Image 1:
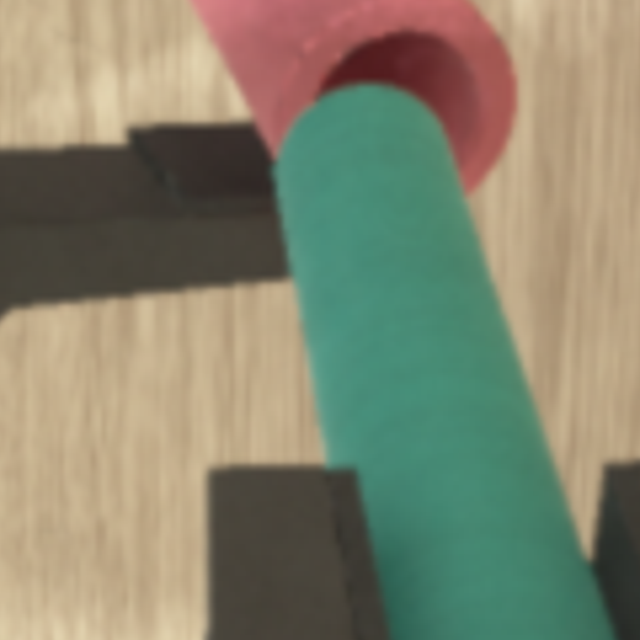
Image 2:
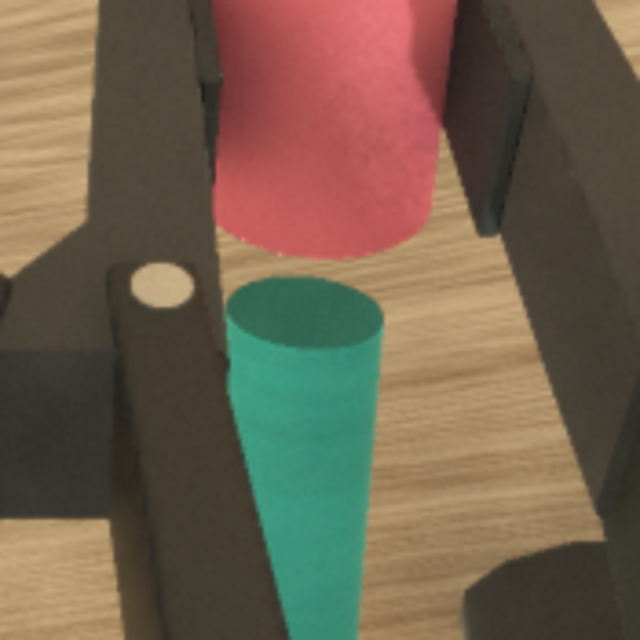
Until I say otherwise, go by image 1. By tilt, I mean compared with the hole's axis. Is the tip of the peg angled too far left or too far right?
Too far right

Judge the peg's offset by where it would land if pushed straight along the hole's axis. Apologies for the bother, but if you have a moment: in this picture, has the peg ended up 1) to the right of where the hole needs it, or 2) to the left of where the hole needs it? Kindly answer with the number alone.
2

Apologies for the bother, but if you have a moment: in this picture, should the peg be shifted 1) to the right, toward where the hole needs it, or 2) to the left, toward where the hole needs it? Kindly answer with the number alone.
1
